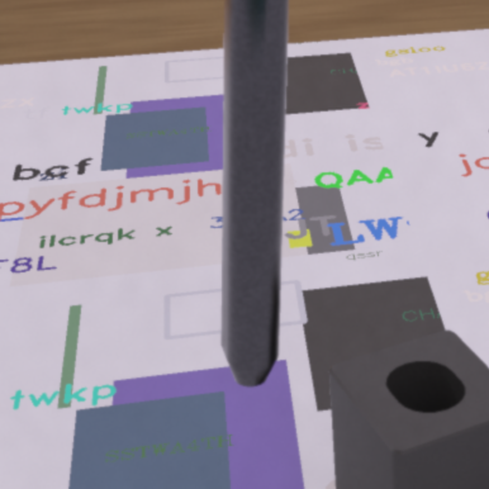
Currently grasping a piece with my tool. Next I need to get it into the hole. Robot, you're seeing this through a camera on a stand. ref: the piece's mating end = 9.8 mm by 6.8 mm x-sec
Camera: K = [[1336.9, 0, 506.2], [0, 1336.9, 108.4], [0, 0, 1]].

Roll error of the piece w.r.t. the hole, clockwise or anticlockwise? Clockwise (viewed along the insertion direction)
Clockwise
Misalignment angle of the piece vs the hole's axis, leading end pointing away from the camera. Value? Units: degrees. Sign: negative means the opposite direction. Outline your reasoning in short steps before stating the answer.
If it were straight, the piece would be seen about 55° from end-on
It's seen about 57° from end-on
Its back end leans 57 - 55 = 2° further from the camera, so its leading end points nearer to the camera
Answer: -2
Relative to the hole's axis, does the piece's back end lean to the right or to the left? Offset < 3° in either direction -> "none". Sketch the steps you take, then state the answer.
Leading end at [249, 374]
30 mm back along its center line: [253, 165]
If it were straight, that would be at [232, 169]
The difference has a component of 20.8 px to the right
At about 8.32 px/mm, that's 20.8 / 8.32 = 2.5 mm
Its back end leans asin(2.5 / 30) = 5° that way, so its leading end points to the left
Answer: Right
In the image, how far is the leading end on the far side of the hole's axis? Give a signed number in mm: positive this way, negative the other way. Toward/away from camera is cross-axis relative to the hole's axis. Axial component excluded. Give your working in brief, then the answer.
Leading end at [249, 374], hole at [425, 386]
Gap along the axis ≈ 18.5 mm
Pushed straight in, it lands at [258, 487]
Its miss has a component of 87.2 px nearer to the camera
Scale that way ≈ 4.31 px/mm
Offset = 87.2 / 4.31 = 20.2 mm
Answer: -20.2
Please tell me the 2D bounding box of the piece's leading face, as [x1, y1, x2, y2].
[232, 362, 266, 386]
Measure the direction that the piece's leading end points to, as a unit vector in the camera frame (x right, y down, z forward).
[-0.09, 0.93, 0.37]
